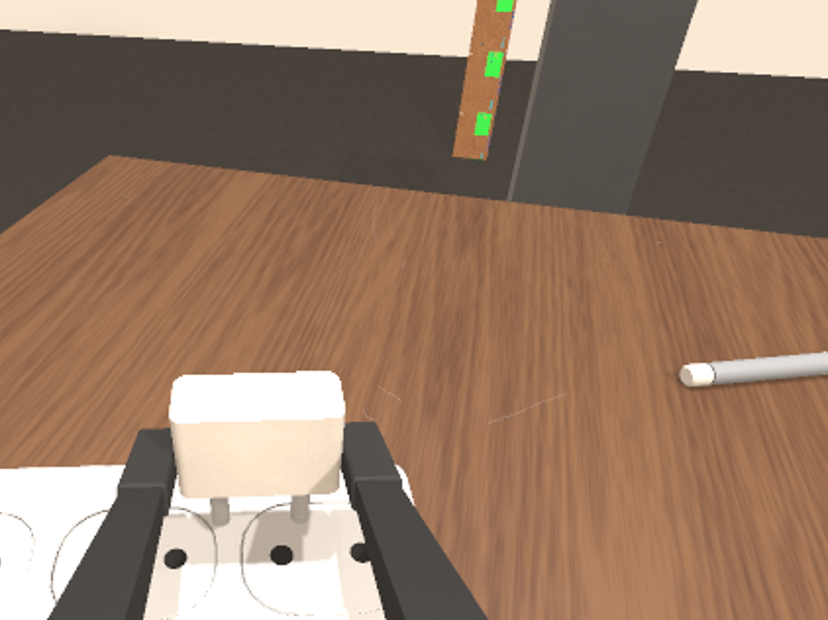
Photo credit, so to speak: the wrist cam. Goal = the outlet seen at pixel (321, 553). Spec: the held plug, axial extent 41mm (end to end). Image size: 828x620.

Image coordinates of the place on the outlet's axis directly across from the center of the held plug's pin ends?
(322, 540)
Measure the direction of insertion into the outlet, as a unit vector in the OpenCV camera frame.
[0.02, 0.80, 0.59]
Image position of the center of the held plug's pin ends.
(260, 519)
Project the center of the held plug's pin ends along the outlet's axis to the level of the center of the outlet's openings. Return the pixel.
(260, 532)
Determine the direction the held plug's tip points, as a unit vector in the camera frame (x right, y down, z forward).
[0.02, 0.80, 0.59]
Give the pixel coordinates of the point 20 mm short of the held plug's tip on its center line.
(258, 462)
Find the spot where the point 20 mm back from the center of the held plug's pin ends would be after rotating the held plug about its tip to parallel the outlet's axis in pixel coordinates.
(258, 462)
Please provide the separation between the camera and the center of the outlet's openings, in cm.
16.6 cm
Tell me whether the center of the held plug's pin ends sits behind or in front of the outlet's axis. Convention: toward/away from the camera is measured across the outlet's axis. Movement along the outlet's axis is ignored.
Behind
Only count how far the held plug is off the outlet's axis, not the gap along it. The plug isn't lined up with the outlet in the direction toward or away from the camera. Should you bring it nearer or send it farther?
Nearer
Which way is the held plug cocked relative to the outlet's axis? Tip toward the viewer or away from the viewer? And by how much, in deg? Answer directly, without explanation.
0 degrees
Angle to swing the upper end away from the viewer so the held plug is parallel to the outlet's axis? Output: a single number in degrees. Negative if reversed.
0
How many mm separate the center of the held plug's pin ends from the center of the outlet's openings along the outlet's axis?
5.0 mm
